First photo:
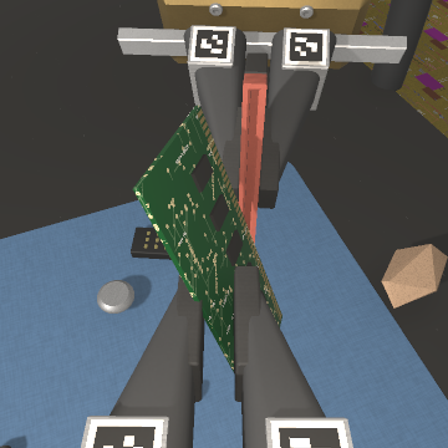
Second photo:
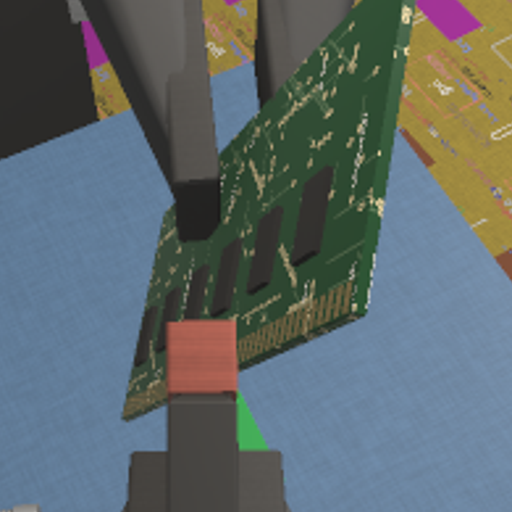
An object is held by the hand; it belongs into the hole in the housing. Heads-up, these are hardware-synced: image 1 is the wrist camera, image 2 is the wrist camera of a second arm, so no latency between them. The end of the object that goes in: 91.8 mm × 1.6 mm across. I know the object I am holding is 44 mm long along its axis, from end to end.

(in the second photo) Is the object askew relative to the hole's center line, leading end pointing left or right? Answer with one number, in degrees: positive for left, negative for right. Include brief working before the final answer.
Leading end at (205, 384)
30 mm back along its center line: (241, 199)
If it were straight, that would be at (204, 199)
The difference has a component of 36.7 px right
At about 6.39 px/mm, that's 36.7 / 6.39 = 5.7 mm
Its back end leans asin(5.7 / 30) = 11° that way, so its leading end points left
=> 11
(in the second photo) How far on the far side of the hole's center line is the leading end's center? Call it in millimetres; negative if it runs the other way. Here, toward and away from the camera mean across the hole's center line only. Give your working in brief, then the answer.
The second photo: leading end at (205, 384), hole at (206, 429)
The first photo: leading end at (246, 228), hole at (247, 215)
Let g be the gap along the axis, d the offset away from the second photo's camera, and s the offset to the right in the second photo
s ≈ 0.0 mm
In the second photo it looks 6.7 mm out along the axis: 0.98 g - 0.22 d = 6.7
In the first photo it looks 4.4 mm out along the axis: 0.64 g + 0.77 d + 0.02 s = 4.4
Solving: g = 6.8 mm, d = 0.0 mm
=> 0.0
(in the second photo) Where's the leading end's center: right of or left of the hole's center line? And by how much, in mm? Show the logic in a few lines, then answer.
Leading end at (205, 384), hole at (206, 429)
Gap along the axis ≈ 6.9 mm
Pushed straight in, it lands at (206, 429)
Its miss has a component of 0.1 px right
Scale that way ≈ 6.76 px/mm
Offset = 0.1 / 6.76 = 0.0 mm
=> 0.0 mm
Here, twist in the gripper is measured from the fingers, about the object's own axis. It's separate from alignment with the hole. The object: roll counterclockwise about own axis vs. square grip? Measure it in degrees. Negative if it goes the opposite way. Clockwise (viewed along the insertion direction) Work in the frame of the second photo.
21
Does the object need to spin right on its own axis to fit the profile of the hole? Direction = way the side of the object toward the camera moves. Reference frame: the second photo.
No
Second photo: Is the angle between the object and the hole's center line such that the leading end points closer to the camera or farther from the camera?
Farther
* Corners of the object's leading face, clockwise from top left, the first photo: (198, 113), (202, 111), (281, 311), (277, 312)
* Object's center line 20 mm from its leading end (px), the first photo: (231, 267)
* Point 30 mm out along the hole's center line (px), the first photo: (242, 277)
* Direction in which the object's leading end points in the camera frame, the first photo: [0.28, -0.66, 0.69]
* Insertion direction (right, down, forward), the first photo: [0.09, -0.71, 0.70]
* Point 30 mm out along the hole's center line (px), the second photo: (204, 240)
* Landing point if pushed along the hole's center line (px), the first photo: (247, 215)
